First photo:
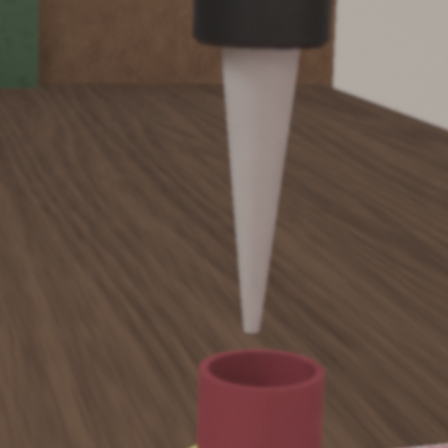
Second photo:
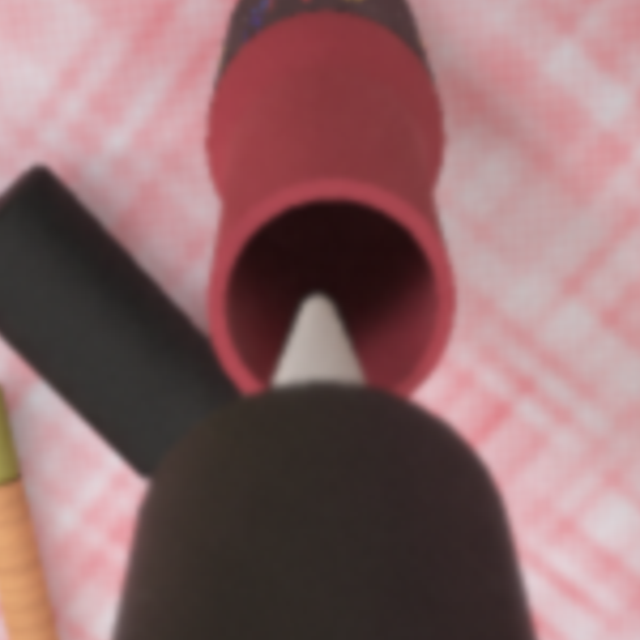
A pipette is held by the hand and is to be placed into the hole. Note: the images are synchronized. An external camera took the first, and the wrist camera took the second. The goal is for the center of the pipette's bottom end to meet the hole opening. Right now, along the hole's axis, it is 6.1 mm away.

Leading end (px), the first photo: (251, 330)
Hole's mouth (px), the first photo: (261, 368)
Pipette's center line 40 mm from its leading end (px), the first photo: (259, 72)
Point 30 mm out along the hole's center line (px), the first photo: (268, 178)
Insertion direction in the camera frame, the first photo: [-0.03, 0.99, 0.15]
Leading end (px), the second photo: (317, 312)
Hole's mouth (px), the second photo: (331, 306)
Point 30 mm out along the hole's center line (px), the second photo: (336, 446)
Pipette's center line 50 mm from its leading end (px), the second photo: (322, 603)
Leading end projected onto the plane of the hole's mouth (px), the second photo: (317, 289)
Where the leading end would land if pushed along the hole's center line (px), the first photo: (250, 369)
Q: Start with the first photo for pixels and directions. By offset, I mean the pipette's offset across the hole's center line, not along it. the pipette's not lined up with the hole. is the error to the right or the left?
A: to the left
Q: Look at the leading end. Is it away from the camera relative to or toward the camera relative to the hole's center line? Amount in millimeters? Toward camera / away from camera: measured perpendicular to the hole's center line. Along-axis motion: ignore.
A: 0 mm
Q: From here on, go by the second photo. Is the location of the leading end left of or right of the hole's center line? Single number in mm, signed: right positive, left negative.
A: -1
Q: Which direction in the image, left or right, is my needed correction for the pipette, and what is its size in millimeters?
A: Right, 1 mm
